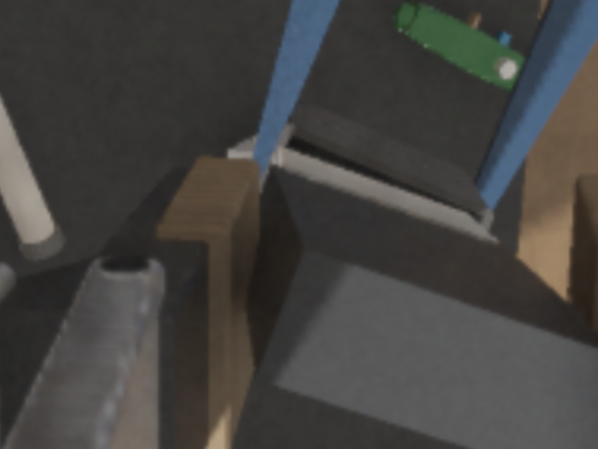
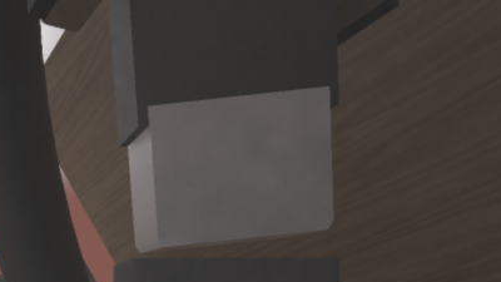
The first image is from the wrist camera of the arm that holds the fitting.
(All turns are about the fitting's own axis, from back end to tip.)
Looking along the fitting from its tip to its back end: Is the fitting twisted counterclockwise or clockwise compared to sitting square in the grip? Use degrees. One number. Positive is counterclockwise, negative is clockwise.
19
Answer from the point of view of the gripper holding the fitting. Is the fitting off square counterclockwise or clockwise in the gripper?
clockwise
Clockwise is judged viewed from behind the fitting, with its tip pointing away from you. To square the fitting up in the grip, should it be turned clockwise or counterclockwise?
counterclockwise
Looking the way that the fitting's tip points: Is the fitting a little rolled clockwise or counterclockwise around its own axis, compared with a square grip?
clockwise
